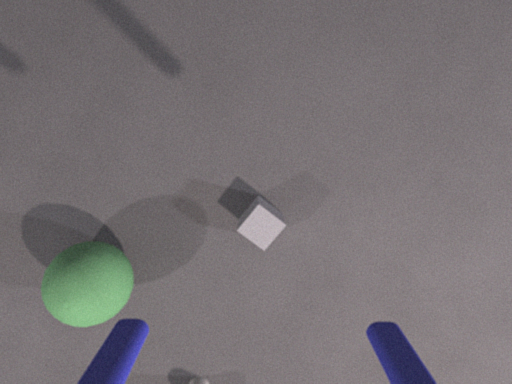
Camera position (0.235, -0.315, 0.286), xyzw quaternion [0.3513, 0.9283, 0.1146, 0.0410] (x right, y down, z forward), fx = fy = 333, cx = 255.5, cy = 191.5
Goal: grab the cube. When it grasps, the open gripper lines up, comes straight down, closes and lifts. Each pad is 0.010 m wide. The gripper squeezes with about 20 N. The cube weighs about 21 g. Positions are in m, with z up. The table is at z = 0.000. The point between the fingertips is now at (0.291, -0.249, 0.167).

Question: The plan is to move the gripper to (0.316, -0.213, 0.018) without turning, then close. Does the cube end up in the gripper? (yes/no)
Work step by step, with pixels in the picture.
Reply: Open fingertips: (210, 261) and (311, 263)
Their height above the table: 0.018 m
Way in: clear.
Between the pads: nothing. They close 0.011 m to the side of it.
Answer: no
